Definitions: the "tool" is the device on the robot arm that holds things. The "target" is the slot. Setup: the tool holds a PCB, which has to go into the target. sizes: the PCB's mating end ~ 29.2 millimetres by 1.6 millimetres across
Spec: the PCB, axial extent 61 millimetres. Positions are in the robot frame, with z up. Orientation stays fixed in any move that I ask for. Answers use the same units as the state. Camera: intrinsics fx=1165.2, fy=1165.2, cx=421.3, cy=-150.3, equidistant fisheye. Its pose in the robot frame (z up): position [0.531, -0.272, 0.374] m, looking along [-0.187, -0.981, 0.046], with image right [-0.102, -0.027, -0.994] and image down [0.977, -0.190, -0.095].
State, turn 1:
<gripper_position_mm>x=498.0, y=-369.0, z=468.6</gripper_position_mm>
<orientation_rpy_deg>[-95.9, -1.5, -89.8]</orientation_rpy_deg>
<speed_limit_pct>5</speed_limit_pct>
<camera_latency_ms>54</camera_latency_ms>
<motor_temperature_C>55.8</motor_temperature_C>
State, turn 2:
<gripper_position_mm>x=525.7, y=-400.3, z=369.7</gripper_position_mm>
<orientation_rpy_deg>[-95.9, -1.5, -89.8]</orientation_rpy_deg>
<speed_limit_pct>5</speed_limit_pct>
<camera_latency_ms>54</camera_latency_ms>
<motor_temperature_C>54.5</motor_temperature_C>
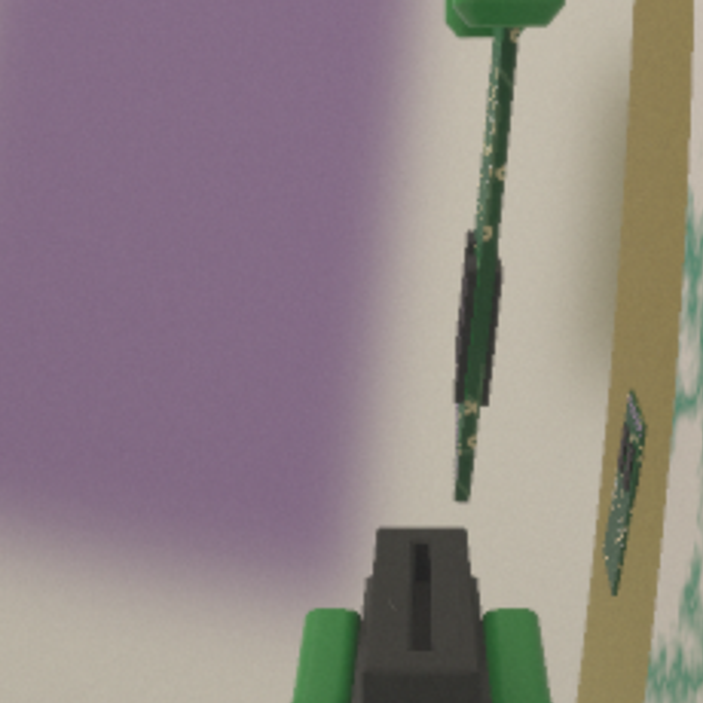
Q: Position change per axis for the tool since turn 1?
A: x=27.7, y=-31.3, z=-98.9
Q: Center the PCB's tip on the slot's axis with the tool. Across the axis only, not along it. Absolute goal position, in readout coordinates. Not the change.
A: x=526.1, y=-392.4, z=374.0
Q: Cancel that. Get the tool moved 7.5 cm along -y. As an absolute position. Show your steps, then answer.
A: Now at x=525.7, y=-400.3, z=369.7
Move by x=0.0, y=-75.0, z=0.0
x: 525.7 + 0.0 = 525.7
y: -400.3 - 75.0 = -475.3
z: 369.7 + 0.0 = 369.7
Final answer: x=525.7, y=-475.3, z=369.7
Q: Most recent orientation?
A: [-95.9, -1.5, -89.8]
